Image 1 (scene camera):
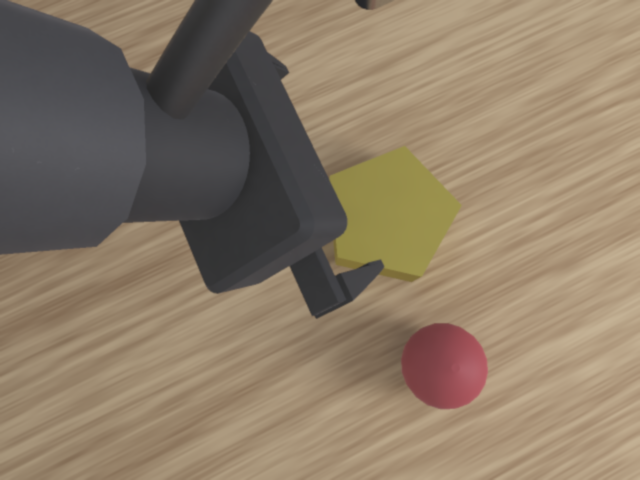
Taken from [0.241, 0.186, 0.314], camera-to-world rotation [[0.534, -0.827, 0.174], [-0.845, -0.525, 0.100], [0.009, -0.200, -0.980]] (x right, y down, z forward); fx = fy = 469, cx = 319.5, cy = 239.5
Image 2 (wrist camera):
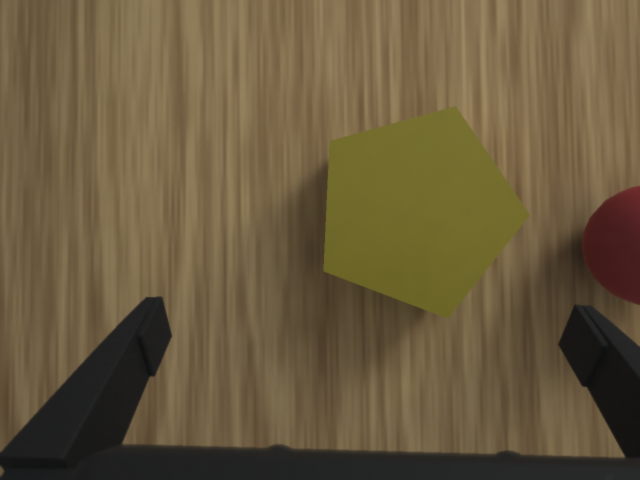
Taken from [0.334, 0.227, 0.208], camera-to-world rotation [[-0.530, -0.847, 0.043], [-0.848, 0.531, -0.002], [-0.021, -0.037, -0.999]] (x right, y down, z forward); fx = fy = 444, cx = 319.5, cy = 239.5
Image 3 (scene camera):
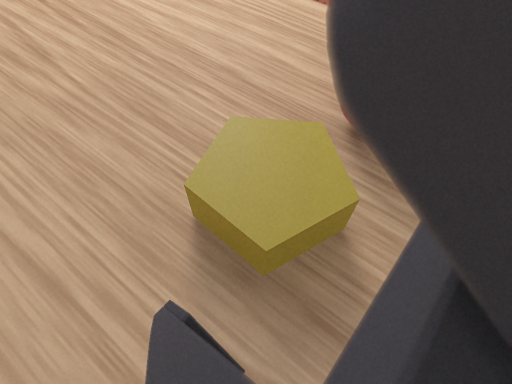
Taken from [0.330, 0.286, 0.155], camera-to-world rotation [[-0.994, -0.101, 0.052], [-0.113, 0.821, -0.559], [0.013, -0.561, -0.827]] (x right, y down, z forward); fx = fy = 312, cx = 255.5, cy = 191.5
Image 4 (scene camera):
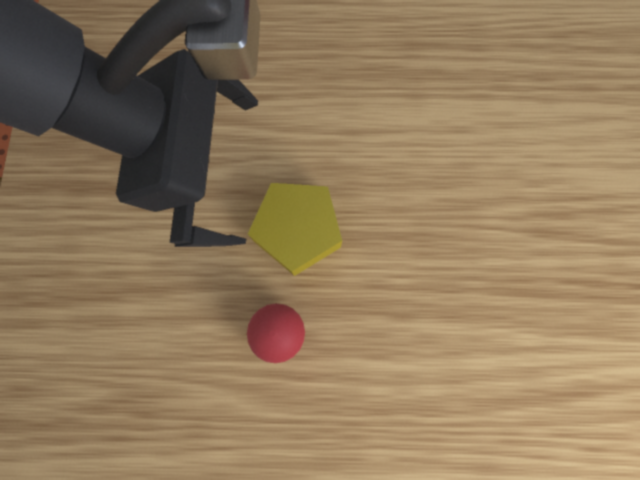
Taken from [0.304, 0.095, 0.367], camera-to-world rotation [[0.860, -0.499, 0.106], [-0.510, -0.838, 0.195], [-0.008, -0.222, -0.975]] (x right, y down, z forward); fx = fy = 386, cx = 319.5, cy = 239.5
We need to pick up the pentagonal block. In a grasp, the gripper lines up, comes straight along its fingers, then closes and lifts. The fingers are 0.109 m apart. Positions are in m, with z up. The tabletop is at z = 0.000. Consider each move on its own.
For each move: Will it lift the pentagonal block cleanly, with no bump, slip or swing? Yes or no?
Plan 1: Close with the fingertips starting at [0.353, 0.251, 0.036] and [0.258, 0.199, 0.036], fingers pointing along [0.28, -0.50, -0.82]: No
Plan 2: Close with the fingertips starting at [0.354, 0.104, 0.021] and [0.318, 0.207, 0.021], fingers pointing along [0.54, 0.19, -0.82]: No
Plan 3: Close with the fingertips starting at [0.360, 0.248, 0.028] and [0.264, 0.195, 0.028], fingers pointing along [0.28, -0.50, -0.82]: No
